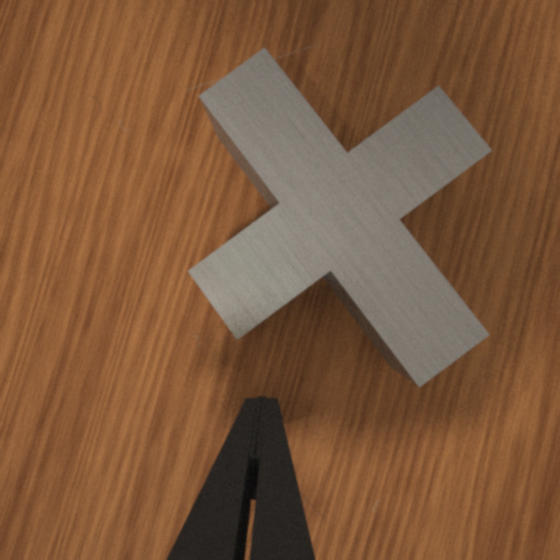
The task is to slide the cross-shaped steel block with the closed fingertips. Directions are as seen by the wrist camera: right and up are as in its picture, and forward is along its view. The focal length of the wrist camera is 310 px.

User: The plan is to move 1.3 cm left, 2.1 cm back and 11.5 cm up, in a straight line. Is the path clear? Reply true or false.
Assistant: false

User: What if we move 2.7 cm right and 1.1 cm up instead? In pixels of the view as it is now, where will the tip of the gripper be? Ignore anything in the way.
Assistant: (336, 385)
